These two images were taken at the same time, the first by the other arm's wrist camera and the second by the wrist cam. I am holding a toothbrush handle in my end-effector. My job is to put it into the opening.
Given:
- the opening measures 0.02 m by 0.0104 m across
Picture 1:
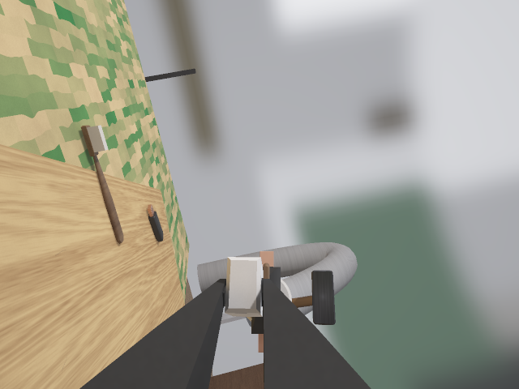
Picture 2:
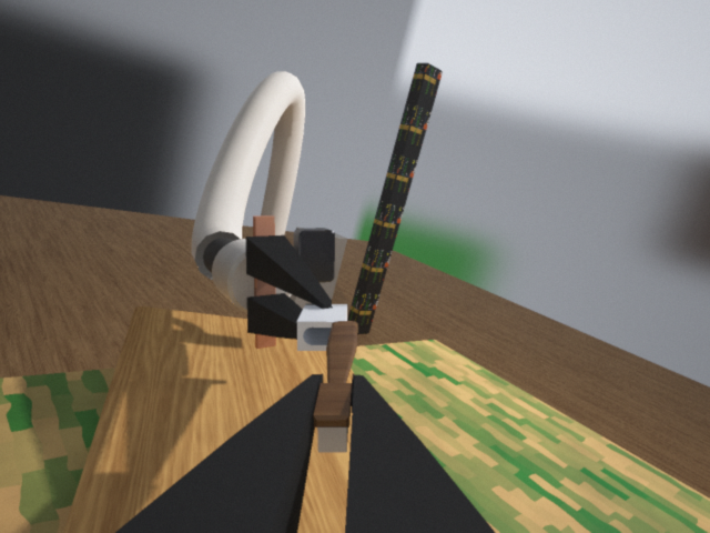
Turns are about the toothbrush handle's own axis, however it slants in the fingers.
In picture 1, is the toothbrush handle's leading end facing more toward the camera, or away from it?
Toward
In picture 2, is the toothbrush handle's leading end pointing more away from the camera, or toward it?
Away
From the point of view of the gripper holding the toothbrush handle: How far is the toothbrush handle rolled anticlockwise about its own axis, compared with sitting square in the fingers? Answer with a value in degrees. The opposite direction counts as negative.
1
